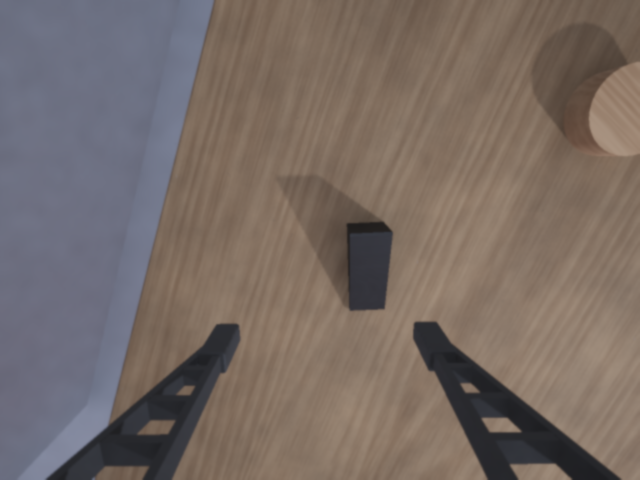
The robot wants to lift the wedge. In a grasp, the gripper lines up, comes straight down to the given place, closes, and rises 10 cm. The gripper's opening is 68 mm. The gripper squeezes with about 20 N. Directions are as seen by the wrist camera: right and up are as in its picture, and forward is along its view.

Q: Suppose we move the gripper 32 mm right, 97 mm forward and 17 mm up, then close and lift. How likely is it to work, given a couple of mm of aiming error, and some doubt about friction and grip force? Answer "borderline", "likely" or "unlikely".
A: borderline

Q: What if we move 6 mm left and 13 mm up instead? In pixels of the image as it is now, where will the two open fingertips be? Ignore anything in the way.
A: [225, 300] and [397, 298]

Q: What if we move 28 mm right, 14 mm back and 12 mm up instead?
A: [309, 309] and [502, 307]
